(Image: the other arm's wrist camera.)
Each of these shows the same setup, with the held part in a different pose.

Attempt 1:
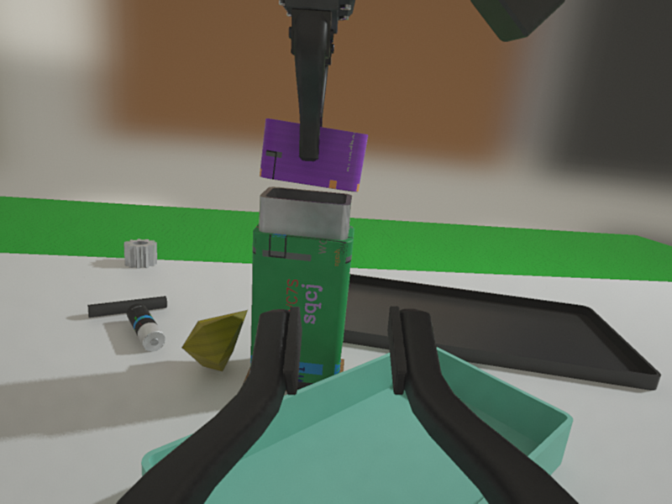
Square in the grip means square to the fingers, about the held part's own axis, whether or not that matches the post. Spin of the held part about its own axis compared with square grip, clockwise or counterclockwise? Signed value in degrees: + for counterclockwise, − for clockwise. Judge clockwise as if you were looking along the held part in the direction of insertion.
0
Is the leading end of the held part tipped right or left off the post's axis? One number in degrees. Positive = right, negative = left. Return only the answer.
-4
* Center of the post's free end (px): x=307, y=195
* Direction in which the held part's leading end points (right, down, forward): [-0.15, 0.96, 0.24]

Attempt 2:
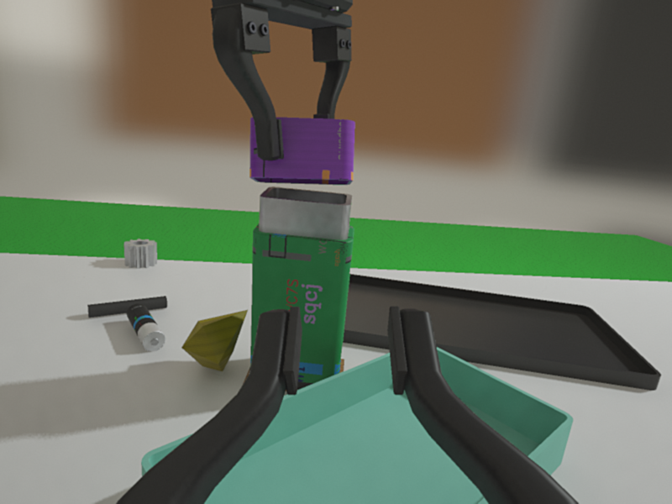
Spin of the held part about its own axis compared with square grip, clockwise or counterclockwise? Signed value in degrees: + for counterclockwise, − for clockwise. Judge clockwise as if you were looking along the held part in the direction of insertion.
+31
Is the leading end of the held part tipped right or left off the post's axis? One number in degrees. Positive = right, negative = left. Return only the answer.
+2
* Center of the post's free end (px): x=307, y=195
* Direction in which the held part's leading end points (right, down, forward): [-0.03, 1.00, 0.07]

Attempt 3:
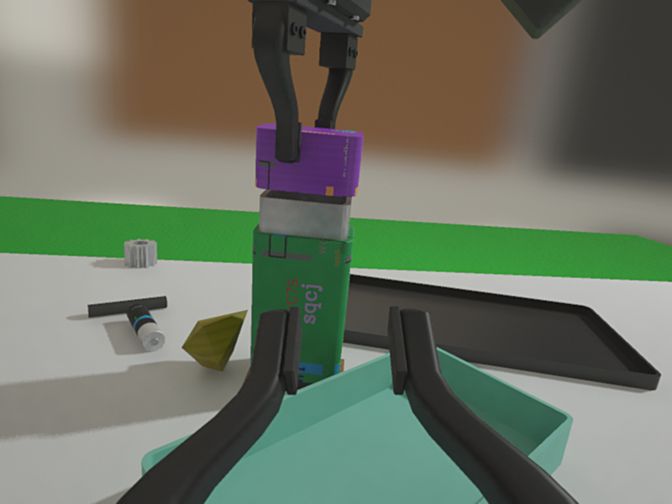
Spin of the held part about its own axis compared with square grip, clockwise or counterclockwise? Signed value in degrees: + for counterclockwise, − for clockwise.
+18
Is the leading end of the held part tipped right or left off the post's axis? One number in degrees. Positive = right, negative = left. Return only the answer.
0
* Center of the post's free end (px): x=307, y=195
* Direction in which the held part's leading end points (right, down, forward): [-0.08, 0.94, 0.34]

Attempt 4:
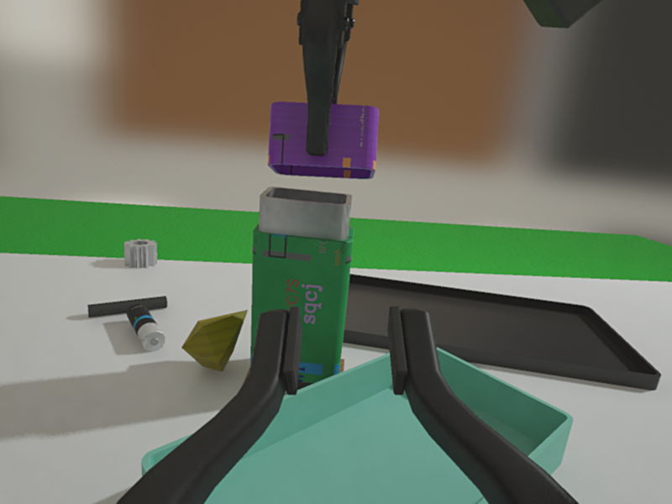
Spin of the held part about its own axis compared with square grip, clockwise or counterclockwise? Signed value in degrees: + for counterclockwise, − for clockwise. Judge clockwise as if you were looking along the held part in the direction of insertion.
+1
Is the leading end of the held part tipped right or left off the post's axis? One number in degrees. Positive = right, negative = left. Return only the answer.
+1
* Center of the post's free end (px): x=307, y=195
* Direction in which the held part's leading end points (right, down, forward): [-0.06, 1.00, 0.01]
